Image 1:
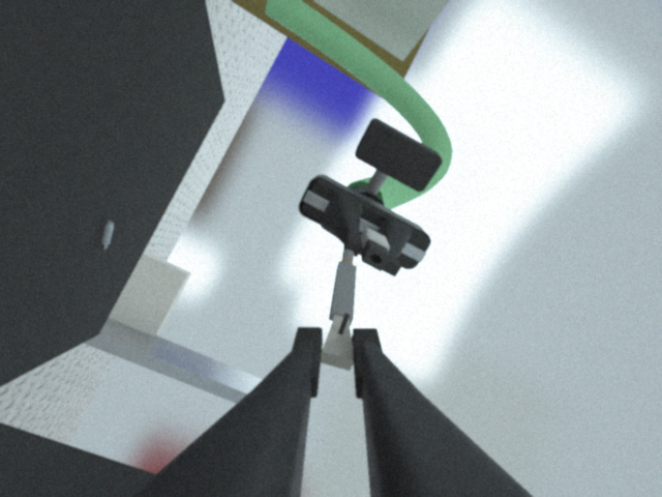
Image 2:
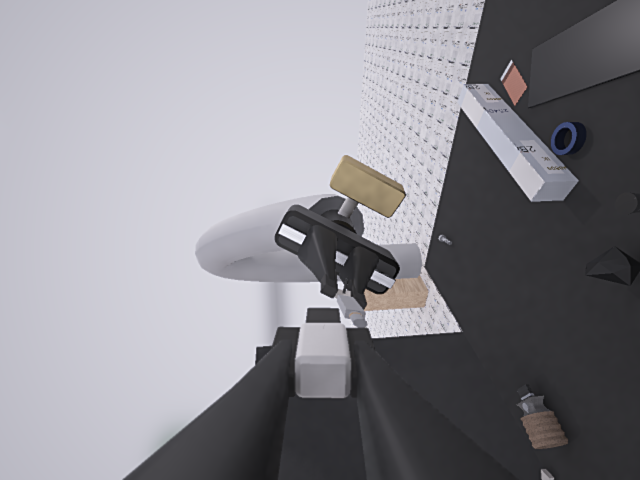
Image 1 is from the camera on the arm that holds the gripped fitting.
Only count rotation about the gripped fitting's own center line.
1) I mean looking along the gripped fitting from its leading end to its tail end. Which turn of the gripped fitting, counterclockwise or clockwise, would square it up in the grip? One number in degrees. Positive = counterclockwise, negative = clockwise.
-15
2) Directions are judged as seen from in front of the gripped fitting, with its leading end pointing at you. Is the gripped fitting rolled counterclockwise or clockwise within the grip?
Counterclockwise
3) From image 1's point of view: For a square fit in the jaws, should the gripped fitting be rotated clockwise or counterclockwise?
Counterclockwise
